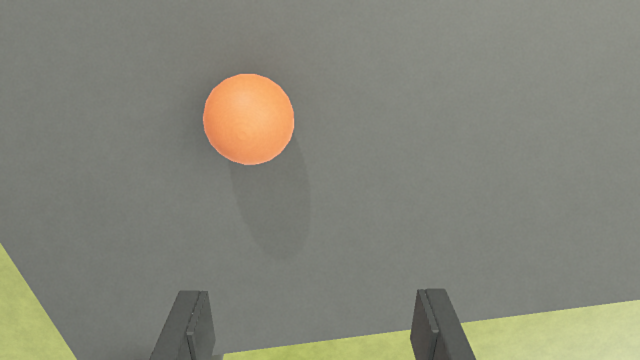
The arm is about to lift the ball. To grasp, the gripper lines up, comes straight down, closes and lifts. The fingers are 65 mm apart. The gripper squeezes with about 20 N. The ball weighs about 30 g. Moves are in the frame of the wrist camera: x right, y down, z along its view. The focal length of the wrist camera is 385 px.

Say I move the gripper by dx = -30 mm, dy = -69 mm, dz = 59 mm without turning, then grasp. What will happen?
It slips out of the fingers as they lift.
